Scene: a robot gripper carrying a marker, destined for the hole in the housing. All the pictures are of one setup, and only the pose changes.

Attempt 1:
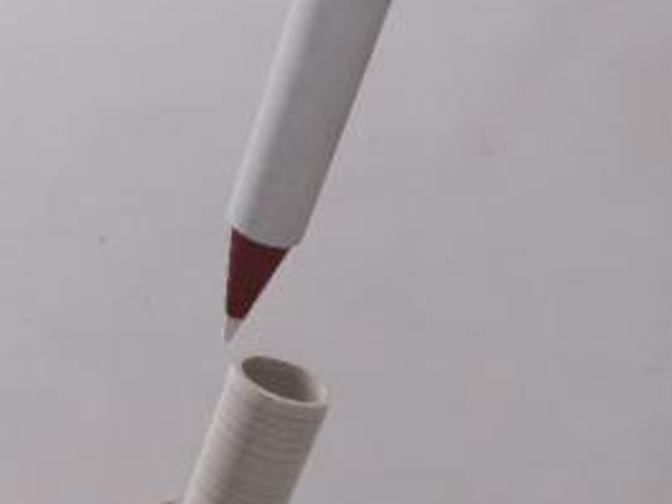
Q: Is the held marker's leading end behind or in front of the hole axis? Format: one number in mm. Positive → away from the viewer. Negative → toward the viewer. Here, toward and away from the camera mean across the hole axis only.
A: -2.7
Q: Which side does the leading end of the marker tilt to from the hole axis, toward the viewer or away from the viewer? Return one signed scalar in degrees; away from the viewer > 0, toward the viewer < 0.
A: 10
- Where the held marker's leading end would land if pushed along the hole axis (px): [218, 361]

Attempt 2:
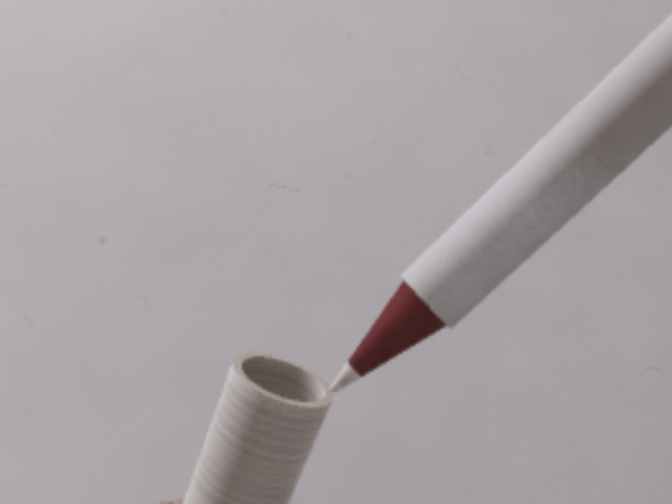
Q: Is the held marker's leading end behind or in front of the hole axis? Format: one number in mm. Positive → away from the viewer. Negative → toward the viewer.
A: -0.2
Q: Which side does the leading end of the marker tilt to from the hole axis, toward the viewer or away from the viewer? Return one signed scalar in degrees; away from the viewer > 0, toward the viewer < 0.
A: -12
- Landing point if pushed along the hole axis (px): [329, 397]

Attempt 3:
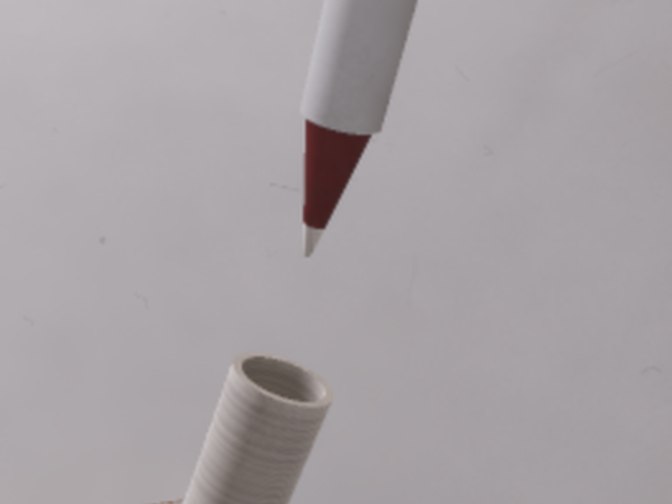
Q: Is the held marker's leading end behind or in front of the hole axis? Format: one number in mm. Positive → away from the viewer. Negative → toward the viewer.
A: -1.5
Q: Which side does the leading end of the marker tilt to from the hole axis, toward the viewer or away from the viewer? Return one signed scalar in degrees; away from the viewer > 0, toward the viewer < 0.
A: 7
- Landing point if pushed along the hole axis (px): [262, 374]

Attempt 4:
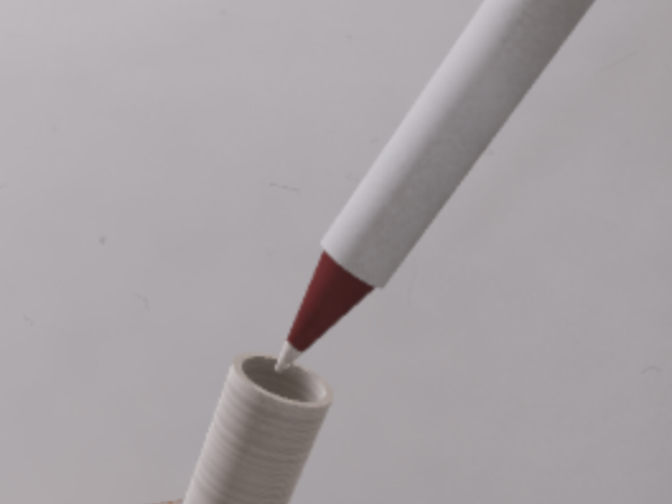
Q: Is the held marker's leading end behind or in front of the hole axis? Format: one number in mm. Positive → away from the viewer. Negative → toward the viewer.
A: -4.7
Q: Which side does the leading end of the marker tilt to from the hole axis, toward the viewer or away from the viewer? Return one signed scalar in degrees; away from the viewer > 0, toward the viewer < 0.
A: -3
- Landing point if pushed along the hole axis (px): [271, 386]

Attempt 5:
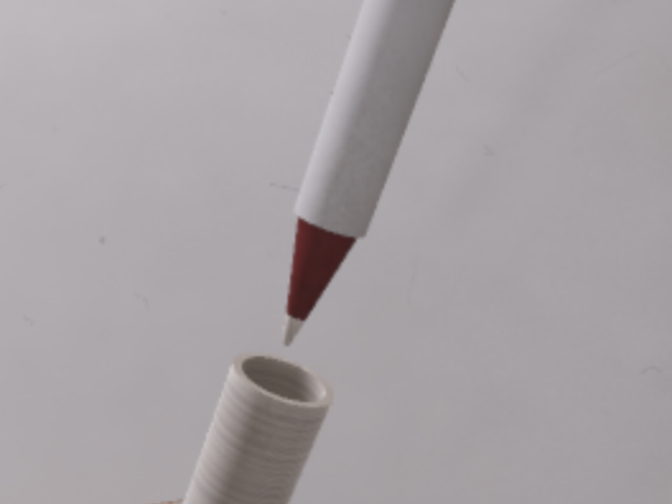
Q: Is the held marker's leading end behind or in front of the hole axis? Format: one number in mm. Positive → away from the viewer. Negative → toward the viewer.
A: 0.1
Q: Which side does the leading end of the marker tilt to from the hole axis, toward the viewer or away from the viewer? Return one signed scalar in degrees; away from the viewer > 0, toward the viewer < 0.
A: -3
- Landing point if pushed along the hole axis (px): [274, 374]

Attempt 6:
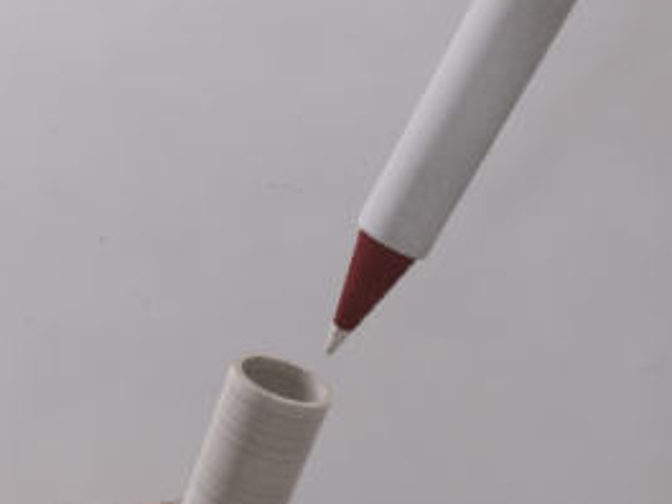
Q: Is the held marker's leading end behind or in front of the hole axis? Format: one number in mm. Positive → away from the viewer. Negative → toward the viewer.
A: -2.0
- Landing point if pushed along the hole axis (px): [311, 394]

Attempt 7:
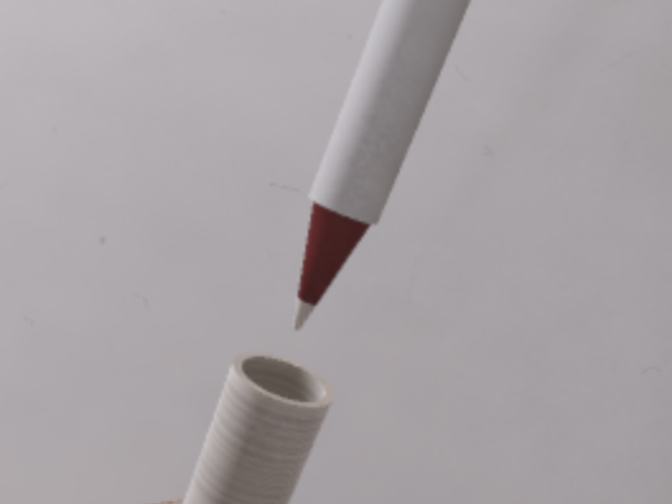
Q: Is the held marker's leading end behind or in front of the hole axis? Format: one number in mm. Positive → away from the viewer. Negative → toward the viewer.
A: 5.6
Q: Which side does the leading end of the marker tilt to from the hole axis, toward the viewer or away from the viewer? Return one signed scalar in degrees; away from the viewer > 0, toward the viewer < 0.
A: -6
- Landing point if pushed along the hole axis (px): [282, 364]
